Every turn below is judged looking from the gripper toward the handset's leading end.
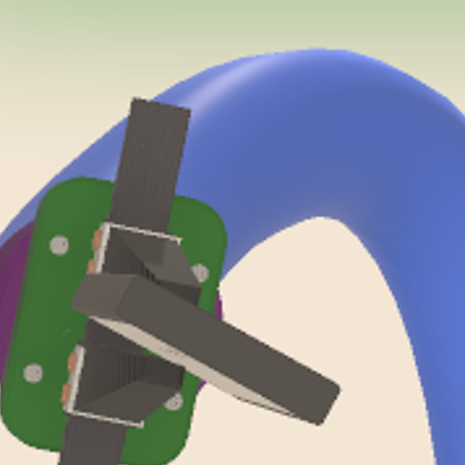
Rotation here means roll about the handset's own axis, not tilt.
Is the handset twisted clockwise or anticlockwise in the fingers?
anticlockwise
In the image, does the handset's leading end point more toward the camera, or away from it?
toward
